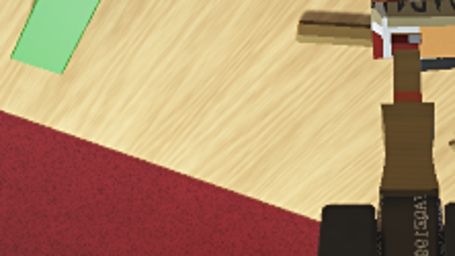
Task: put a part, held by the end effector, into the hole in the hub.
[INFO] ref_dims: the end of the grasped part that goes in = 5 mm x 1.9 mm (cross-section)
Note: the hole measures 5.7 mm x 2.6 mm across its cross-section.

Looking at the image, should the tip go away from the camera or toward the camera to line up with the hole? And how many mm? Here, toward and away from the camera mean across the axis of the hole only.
0.0 mm

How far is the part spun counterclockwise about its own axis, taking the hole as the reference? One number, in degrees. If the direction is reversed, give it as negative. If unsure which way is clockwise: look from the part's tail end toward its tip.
0
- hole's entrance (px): [406, 38]
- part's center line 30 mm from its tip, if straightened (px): [409, 190]
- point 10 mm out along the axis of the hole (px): [407, 76]
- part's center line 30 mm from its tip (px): [409, 190]
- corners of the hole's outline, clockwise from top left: [391, 33], [420, 32], [420, 43], [391, 43]
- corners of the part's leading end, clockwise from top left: [393, 49], [419, 49], [419, 57], [393, 57]
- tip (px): [406, 53]
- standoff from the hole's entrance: 4.1 mm
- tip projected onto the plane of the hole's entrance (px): [406, 38]
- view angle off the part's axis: 43°
